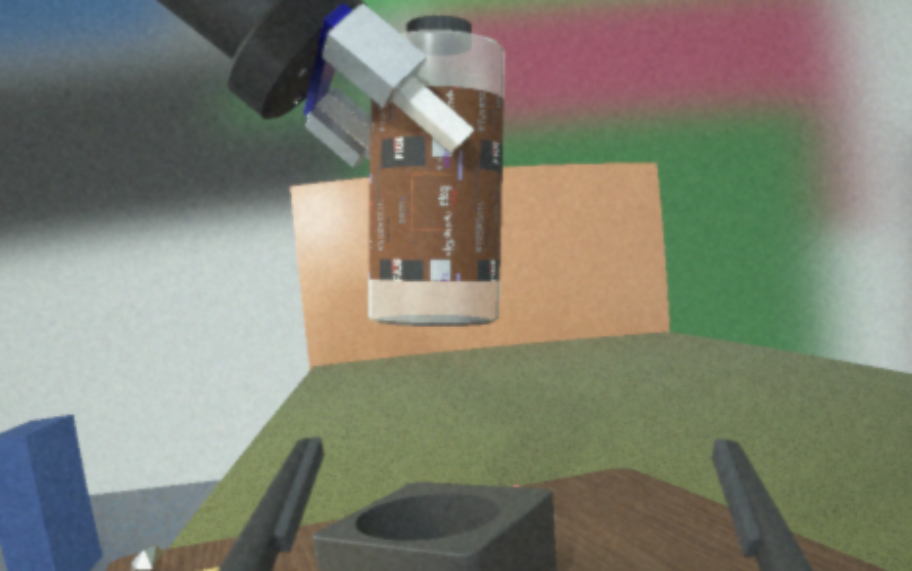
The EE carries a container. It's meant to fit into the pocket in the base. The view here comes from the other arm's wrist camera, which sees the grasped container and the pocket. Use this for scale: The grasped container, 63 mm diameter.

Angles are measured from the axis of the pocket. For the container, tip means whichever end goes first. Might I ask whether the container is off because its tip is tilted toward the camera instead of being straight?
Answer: No

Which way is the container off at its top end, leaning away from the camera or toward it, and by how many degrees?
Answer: Toward the camera, 4°

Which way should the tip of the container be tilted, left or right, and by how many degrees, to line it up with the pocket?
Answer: Right, 6 degrees

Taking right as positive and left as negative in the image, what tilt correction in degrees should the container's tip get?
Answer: 6°

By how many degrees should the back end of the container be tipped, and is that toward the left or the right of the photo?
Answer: 6°, toward the left.

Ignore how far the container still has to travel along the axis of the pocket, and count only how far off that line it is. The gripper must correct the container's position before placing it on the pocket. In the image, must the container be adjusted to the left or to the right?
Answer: To the left

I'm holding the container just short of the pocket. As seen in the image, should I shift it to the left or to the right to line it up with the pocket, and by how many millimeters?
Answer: To the left, 13 mm

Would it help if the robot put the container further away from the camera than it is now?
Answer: No
